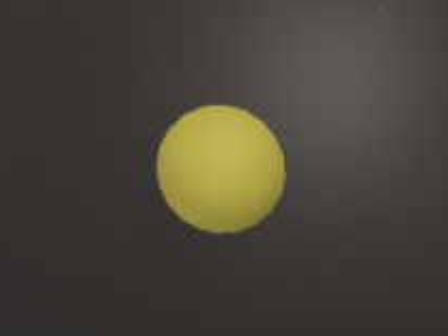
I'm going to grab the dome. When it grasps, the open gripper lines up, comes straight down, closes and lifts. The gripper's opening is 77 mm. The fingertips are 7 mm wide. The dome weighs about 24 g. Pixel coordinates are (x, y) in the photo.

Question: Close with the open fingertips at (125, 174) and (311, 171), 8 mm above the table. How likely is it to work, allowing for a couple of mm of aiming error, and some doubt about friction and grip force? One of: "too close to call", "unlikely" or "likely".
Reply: likely
